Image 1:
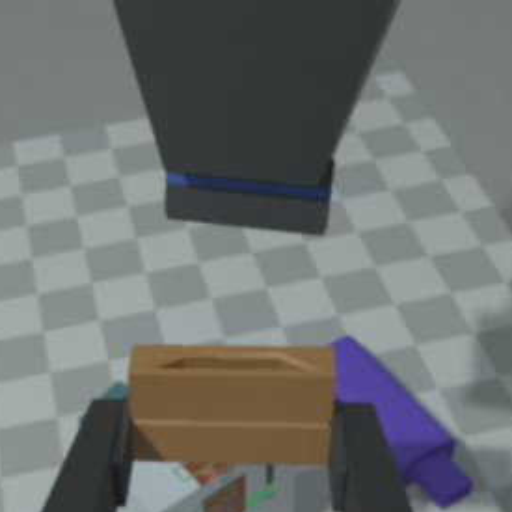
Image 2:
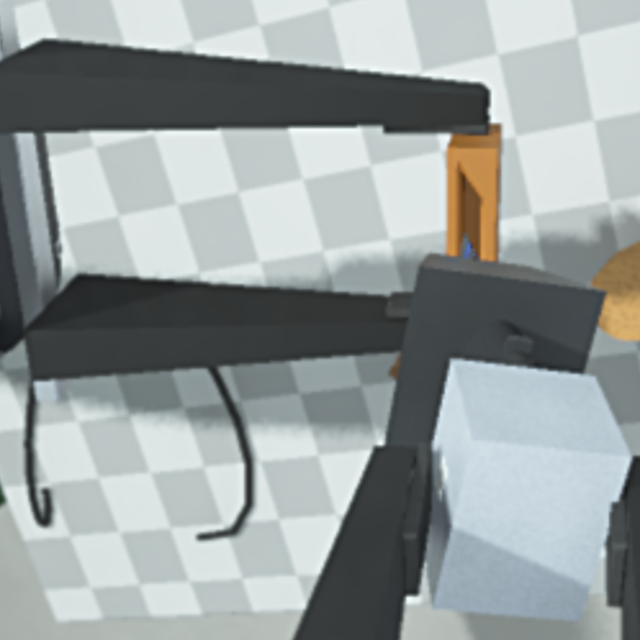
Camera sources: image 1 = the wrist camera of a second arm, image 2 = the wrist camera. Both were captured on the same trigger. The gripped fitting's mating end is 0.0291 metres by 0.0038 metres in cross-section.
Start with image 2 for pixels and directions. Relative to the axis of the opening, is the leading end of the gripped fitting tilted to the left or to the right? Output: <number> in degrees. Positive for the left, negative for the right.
12
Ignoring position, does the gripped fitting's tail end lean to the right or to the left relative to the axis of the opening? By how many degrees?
Right, 12°
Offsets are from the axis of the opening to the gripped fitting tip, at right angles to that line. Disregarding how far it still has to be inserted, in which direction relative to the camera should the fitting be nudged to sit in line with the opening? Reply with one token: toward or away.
toward
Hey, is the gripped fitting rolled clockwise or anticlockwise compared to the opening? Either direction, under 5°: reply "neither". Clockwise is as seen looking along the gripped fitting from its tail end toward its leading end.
Clockwise
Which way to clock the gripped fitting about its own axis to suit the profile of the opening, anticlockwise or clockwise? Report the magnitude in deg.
Anticlockwise, 11°
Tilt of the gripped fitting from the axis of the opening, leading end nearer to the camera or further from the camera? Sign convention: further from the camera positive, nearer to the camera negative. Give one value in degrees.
-1
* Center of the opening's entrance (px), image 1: (231, 360)
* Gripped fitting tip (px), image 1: (245, 225)
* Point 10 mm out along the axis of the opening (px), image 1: (231, 317)
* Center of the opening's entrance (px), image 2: (470, 241)
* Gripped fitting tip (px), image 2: (459, 299)
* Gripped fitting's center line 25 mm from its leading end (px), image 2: (476, 356)
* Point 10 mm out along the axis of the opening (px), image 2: (466, 256)
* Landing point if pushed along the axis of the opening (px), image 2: (470, 251)
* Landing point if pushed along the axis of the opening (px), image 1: (243, 360)
